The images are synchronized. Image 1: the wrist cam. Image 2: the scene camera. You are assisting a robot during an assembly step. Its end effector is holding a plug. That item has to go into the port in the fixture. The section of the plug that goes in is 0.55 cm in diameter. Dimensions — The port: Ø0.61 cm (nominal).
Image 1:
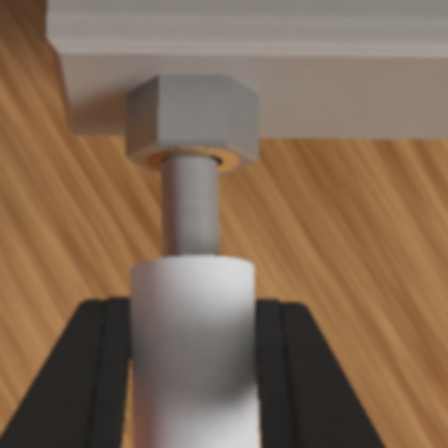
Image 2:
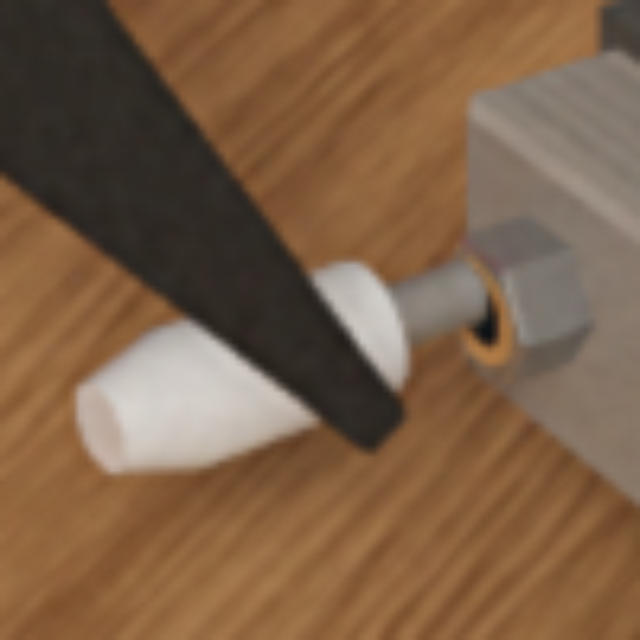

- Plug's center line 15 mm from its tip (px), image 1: [192, 310]
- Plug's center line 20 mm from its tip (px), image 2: [274, 363]
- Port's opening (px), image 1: [192, 161]
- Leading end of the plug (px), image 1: [188, 156]
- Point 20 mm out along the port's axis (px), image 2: [275, 383]
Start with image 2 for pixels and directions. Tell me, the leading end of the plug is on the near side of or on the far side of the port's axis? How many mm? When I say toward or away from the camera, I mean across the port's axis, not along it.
1.1 mm to the near side
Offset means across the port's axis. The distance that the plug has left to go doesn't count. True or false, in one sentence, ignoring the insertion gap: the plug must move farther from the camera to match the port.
True, it must move farther from the camera.
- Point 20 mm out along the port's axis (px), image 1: [191, 363]
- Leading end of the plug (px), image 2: [476, 288]
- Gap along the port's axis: 0.2 mm
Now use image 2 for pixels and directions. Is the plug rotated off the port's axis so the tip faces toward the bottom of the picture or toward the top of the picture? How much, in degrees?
1 deg up
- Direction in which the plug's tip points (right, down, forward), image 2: [0.86, -0.30, 0.41]
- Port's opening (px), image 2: [480, 312]
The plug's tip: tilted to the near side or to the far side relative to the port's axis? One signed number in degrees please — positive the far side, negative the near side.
1
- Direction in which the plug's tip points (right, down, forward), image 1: [-0.02, -0.99, 0.16]
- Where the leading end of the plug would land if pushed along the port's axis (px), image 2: [478, 287]
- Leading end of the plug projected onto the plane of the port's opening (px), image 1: [188, 154]
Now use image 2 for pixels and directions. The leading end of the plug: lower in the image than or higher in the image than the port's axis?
Higher
